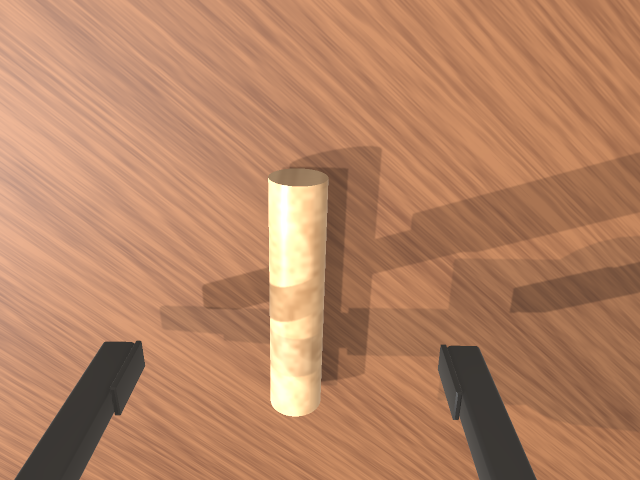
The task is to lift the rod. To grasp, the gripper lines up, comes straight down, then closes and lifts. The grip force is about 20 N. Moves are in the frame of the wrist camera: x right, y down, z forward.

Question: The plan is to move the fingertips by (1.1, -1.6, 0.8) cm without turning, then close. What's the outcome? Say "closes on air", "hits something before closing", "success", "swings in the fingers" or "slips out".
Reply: success

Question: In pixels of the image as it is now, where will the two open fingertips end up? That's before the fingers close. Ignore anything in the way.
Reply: (184, 299) and (466, 302)

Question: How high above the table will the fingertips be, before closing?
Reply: 0.7 cm

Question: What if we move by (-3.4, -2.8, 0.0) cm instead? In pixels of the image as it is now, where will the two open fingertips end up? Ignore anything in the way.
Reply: (33, 261) and (327, 264)
